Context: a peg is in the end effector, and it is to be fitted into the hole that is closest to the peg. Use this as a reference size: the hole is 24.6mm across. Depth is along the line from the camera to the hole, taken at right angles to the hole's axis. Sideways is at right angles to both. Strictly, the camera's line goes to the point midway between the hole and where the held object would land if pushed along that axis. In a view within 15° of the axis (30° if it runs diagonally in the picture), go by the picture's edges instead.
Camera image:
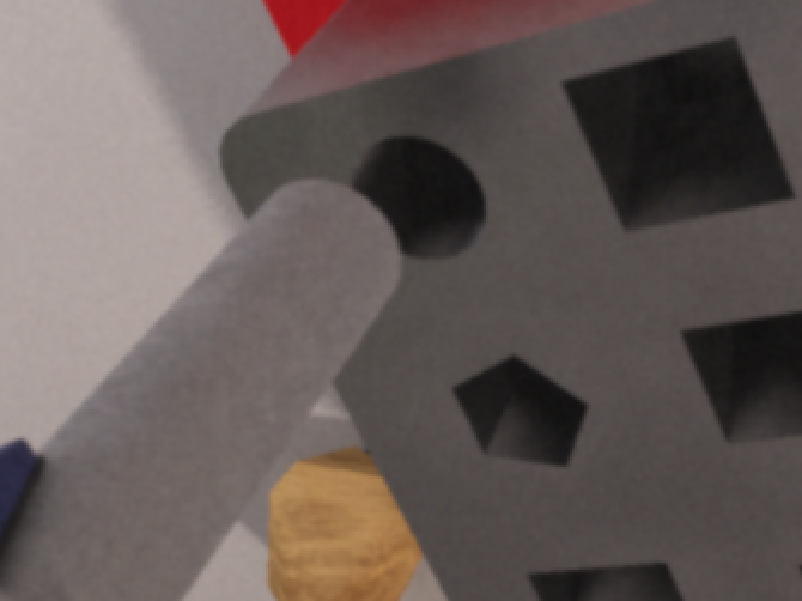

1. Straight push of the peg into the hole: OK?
No. Tilt the peg's tail end 2° to the right, pivoting on its tip. Move the peg 7.4 mm to the right and 5.0 mm further from the camera. Then guide it straight in.
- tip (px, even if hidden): (333, 241)
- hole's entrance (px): (417, 199)
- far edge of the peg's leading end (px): (306, 282)
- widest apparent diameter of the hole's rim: 144 px
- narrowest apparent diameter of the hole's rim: 114 px
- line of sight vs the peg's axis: 39°
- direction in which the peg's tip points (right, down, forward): [0.35, -0.43, 0.83]
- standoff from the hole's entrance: 27.1 mm
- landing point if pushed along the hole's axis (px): (394, 155)
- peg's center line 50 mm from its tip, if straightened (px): (182, 457)
